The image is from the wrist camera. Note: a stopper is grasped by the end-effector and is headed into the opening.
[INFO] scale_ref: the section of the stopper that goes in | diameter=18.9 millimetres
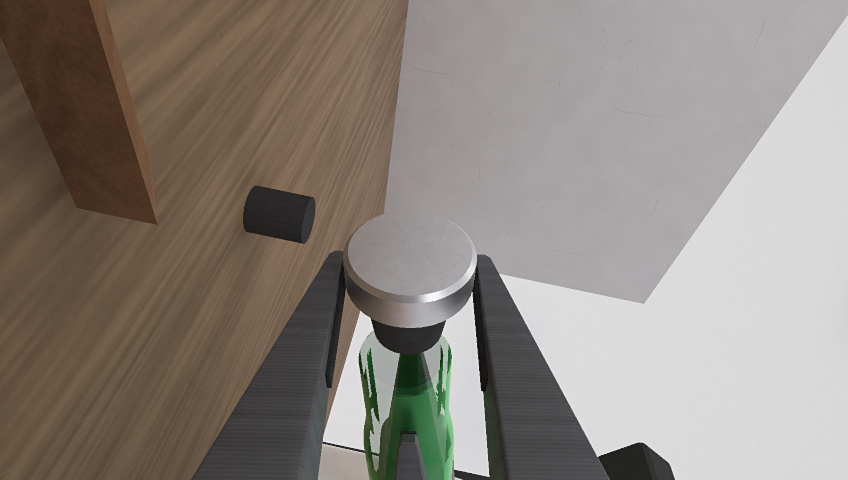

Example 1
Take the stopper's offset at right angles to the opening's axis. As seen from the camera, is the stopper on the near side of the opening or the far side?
near

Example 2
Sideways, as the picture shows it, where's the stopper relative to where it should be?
Too far right

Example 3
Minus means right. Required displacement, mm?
1.0 mm

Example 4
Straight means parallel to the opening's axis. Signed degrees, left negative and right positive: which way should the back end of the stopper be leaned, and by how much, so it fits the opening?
-2°

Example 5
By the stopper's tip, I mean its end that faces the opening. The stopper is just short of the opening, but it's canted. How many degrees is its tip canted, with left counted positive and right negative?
+2°

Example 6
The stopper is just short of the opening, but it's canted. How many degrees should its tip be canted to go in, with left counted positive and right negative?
-2°
